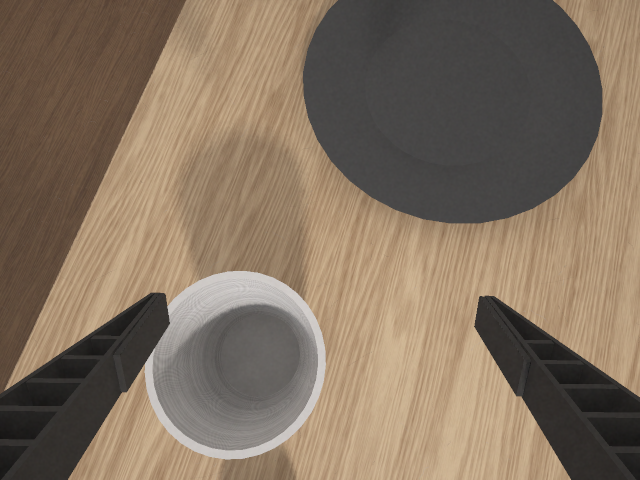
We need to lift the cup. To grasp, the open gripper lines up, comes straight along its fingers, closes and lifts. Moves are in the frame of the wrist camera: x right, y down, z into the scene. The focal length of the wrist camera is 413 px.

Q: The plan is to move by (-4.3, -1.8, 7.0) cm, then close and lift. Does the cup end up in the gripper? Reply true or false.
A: false
